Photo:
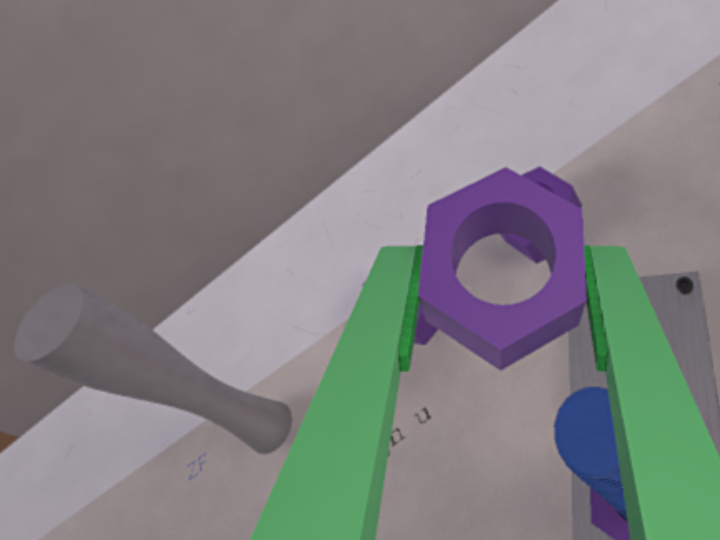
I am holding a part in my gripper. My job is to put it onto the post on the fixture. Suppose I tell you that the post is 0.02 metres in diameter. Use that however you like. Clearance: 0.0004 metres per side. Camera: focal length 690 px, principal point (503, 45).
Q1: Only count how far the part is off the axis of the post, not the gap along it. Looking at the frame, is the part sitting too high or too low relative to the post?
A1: Too high

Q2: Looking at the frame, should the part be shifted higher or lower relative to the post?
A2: Lower

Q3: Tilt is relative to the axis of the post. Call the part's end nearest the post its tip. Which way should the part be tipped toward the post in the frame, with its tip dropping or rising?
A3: dropping

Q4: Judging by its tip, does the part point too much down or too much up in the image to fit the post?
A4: up

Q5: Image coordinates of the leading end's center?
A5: (503, 279)

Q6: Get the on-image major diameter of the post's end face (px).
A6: 86 px

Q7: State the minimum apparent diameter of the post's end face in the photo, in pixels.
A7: 76 px

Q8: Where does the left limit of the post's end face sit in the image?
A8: (555, 433)

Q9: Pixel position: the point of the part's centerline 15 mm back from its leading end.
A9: (503, 254)

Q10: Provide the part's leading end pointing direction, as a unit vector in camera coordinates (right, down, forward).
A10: [0.00, 0.60, 0.80]

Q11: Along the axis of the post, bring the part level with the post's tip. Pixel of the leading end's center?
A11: (553, 342)

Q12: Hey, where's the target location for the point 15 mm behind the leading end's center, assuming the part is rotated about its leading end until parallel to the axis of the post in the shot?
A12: (479, 248)
